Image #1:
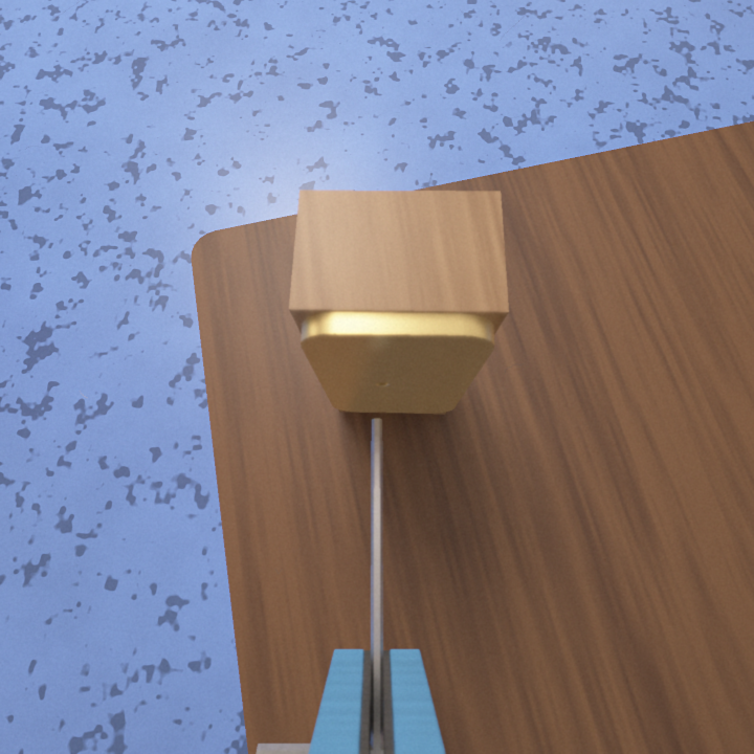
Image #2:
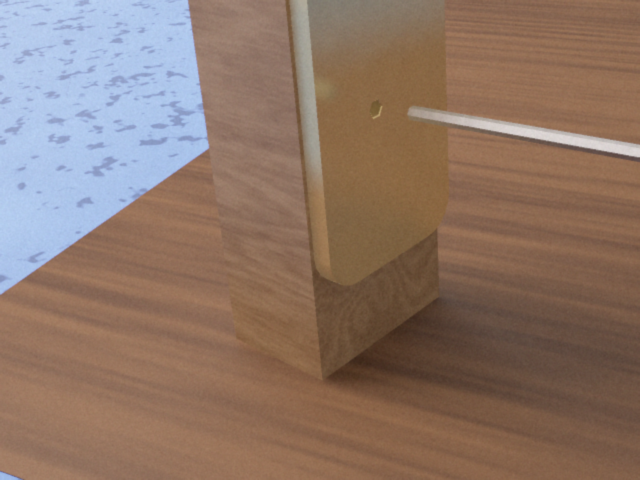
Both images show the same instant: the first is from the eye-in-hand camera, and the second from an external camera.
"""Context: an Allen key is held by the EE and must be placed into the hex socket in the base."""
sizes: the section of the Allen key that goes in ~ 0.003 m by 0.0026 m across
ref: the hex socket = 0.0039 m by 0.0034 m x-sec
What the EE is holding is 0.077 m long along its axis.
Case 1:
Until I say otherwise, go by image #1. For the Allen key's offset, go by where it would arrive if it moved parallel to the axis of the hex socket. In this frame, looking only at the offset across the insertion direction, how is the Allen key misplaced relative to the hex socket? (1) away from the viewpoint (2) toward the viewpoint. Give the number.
2
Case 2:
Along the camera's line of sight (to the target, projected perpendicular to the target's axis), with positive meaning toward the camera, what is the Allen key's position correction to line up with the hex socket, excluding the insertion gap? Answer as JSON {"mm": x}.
{"mm": -1.9}
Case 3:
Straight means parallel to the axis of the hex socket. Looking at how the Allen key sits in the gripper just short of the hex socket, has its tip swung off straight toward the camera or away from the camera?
Its tip has swung 3° away from the camera.
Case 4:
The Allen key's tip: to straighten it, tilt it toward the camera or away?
Toward, by 3°.
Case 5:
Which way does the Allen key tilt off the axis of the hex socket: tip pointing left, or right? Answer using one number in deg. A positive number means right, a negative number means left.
-1
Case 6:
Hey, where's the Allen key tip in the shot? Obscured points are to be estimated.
x=376, y=419
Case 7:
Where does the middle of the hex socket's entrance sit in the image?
x=382, y=384
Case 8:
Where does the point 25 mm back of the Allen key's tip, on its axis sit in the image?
x=376, y=513
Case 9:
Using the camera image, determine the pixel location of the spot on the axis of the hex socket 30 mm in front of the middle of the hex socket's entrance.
x=380, y=491
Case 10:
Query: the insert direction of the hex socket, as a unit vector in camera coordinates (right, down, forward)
[0.02, -0.96, 0.29]
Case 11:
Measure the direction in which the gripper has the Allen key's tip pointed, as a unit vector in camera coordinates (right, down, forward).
[0.00, -0.94, 0.33]
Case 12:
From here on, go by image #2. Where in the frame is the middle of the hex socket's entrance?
x=375, y=109
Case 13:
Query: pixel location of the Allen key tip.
x=411, y=112
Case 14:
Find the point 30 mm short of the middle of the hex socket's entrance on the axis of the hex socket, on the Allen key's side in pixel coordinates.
x=493, y=139
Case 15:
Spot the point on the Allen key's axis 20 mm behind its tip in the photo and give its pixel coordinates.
x=493, y=127
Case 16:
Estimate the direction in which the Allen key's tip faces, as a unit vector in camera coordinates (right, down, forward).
[-0.75, -0.22, 0.63]
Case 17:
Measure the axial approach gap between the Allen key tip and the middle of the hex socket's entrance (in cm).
1.06 cm
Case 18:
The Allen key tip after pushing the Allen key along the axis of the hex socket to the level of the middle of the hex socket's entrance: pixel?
x=371, y=102
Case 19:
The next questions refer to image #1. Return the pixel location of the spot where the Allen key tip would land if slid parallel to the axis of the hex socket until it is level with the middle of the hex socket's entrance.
x=377, y=382
